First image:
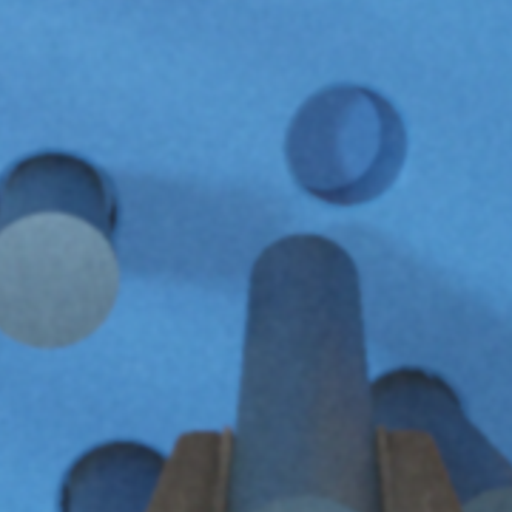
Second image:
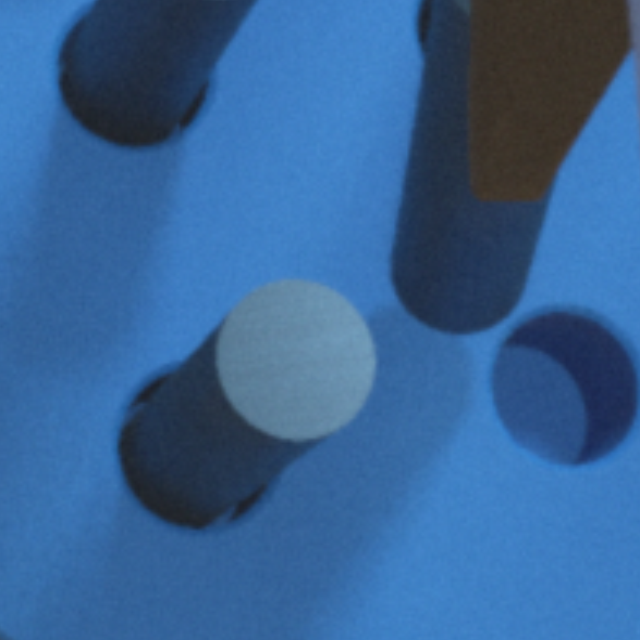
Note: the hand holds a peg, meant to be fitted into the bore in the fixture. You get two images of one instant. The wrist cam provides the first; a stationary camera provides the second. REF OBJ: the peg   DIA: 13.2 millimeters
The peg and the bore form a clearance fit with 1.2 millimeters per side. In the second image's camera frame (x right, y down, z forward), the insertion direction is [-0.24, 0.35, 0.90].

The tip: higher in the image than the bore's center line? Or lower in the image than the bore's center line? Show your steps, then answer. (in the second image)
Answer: Tip at (458, 269), bore at (568, 386)
Gap along the axis ≈ 13.2 mm
Pushed straight in, it lands at (422, 299)
Its miss has a component of 80.4 px toward the top of the picture
Scale that way ≈ 9.88 px/mm
Offset = 80.4 / 9.88 = 8.1 mm
Answer: Higher

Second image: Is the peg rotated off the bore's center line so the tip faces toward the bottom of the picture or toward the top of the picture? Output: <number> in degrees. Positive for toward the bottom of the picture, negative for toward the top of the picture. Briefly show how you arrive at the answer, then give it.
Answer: Tip at (458, 269)
10 mm back along its center line: (467, 228)
If it were straight, that would be at (487, 245)
The difference has a component of 16.6 px toward the top of the picture
At about 10.56 px/mm, that's 16.6 / 10.56 = 1.6 mm
Its back end leans asin(1.6 / 10) = 9° that way, so its tip points toward the bottom of the picture
Answer: 9

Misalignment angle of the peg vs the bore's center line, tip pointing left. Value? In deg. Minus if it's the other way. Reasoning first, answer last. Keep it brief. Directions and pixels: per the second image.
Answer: Tip at (458, 269)
10 mm back along its center line: (467, 228)
If it were straight, that would be at (487, 245)
The difference has a component of 18.9 px left
At about 10.45 px/mm, that's 18.9 / 10.45 = 1.8 mm
Its back end leans asin(1.8 / 10) = 10° that way, so its tip points right
Answer: -10

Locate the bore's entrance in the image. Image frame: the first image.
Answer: (349, 146)

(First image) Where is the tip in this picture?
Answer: (304, 285)

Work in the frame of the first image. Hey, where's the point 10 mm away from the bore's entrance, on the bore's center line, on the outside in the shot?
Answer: (365, 155)

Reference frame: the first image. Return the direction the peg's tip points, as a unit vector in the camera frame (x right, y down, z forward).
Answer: [0.00, -0.28, 0.96]

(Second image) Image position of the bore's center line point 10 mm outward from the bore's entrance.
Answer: (599, 367)

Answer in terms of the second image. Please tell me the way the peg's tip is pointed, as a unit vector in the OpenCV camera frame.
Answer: [-0.05, 0.51, 0.86]

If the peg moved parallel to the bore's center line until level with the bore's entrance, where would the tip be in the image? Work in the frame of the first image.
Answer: (288, 265)

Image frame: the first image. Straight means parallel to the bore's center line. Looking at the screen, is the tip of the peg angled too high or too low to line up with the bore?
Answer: Too high

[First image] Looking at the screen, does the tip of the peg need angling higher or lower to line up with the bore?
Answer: Lower
